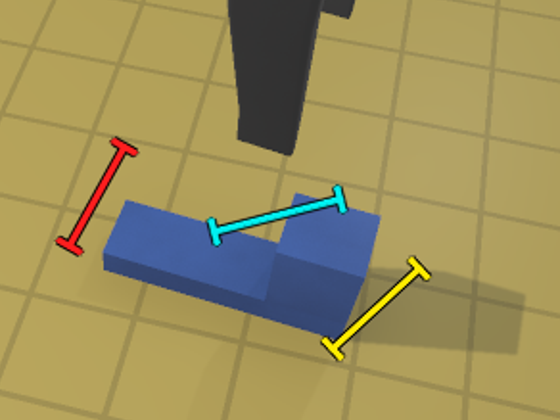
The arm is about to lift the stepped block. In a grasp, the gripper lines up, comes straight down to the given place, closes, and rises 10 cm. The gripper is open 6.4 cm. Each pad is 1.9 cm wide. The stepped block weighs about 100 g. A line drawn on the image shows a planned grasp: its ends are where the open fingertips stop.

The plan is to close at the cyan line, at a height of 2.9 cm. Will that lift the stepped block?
No.
